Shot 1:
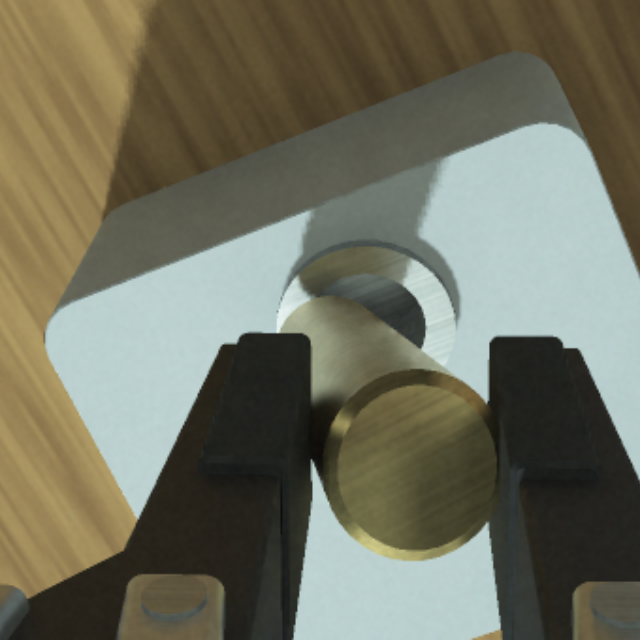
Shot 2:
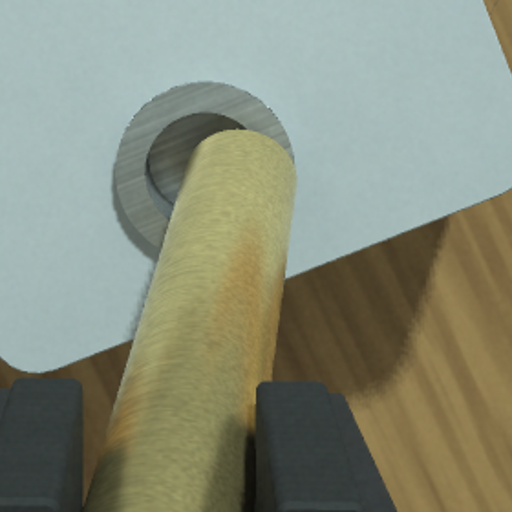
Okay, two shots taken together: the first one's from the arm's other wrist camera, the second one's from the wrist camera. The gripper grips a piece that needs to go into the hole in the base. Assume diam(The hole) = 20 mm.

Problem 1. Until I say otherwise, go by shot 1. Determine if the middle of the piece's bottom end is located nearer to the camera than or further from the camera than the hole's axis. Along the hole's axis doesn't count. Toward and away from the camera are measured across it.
further
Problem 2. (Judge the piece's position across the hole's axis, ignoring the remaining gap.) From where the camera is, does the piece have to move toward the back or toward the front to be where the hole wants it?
front
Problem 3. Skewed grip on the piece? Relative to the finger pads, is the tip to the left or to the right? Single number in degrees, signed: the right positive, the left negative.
-9
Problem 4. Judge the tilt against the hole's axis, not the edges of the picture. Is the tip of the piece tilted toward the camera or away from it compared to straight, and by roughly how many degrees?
Away from the camera, 22°
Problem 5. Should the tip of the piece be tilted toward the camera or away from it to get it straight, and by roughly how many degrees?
Toward the camera, 22°
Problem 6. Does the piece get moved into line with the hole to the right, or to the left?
right
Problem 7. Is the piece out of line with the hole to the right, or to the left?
left
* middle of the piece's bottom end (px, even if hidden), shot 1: [329, 350]
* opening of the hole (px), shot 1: [366, 328]
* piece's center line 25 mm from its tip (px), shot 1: [346, 373]
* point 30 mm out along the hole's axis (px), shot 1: [363, 428]
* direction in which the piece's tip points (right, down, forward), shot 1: [-0.13, 0.09, 0.99]
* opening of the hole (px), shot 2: [205, 172]
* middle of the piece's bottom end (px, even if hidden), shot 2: [241, 174]
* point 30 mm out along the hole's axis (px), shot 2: [207, 202]
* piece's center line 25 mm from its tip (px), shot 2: [223, 261]
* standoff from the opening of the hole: 6.3 mm
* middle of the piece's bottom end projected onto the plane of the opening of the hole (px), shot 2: [240, 169]
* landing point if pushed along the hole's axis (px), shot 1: [331, 331]
